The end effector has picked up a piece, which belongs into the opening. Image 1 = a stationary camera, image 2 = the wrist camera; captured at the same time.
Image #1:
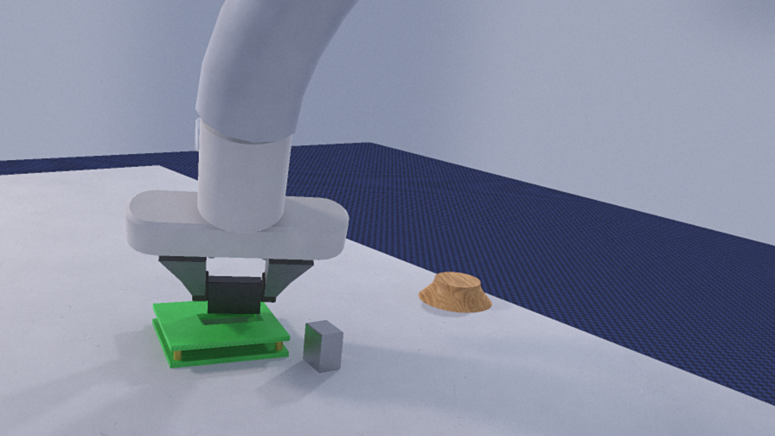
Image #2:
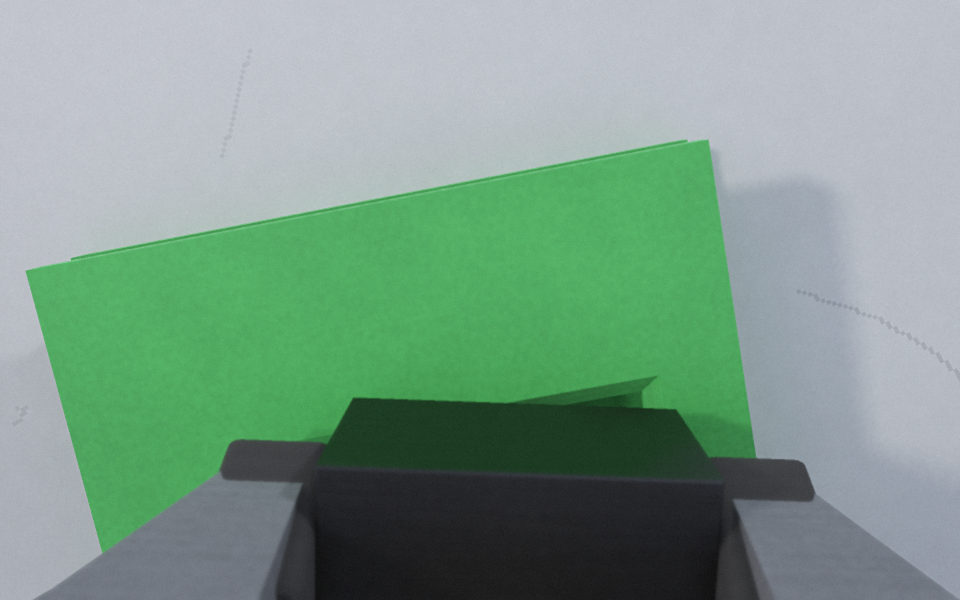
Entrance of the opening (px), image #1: (230, 317)
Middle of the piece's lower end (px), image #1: (233, 310)
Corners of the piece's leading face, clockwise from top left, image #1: (207, 306), (259, 307), (260, 314), (207, 313)
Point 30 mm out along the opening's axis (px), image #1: (232, 276)
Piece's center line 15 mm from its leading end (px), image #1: (234, 290)
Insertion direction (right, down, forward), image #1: [-0.10, 0.96, 0.24]
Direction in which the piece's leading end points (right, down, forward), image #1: [-0.10, 0.96, 0.24]
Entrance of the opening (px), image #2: (491, 491)
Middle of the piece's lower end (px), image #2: (512, 460)
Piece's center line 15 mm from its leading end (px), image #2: (514, 512)
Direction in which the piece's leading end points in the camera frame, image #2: [0.02, -0.17, 0.99]
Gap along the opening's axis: 3 mm
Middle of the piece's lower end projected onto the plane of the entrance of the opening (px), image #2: (511, 451)
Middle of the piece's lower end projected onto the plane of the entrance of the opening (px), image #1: (233, 314)
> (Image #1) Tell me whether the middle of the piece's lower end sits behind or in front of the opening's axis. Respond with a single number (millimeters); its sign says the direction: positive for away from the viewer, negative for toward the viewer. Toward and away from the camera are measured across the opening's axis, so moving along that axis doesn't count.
5
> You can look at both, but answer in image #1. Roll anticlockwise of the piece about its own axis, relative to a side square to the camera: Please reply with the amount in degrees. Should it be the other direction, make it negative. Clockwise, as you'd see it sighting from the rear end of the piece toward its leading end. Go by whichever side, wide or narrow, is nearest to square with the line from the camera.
2.2
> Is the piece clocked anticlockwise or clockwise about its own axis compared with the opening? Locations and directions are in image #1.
Clockwise
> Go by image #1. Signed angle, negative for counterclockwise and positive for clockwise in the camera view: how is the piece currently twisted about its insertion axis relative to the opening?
12.8°
